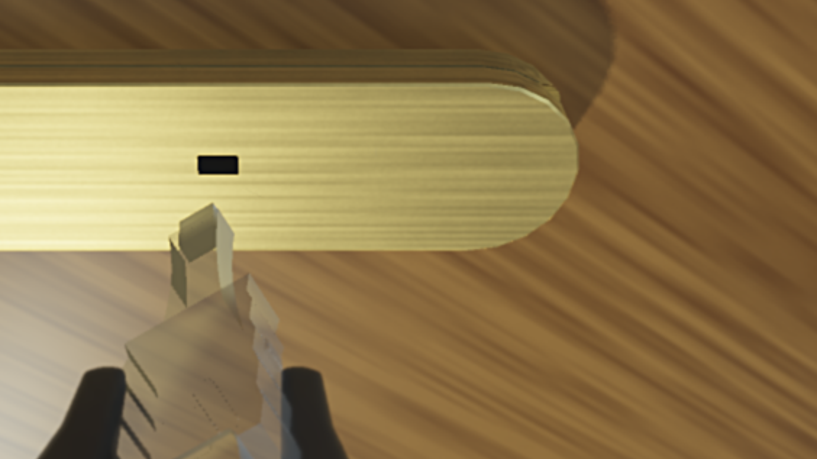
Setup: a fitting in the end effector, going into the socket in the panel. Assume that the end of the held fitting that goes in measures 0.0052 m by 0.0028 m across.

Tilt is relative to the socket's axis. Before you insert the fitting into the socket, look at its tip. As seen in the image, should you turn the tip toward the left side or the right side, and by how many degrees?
The right side, 3 degrees
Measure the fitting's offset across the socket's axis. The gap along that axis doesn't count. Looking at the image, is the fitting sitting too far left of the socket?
Yes
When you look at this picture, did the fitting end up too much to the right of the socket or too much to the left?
left
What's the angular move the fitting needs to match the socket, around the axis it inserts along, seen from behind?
29 degrees clockwise
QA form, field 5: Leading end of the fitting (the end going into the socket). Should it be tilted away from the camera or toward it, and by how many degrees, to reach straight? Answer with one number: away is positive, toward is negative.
-18°
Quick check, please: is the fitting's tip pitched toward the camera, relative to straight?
No
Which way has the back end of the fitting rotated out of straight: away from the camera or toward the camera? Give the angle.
Toward the camera, 18°
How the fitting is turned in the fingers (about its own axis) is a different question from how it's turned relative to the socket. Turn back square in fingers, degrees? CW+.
+30°
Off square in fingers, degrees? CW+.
-30°
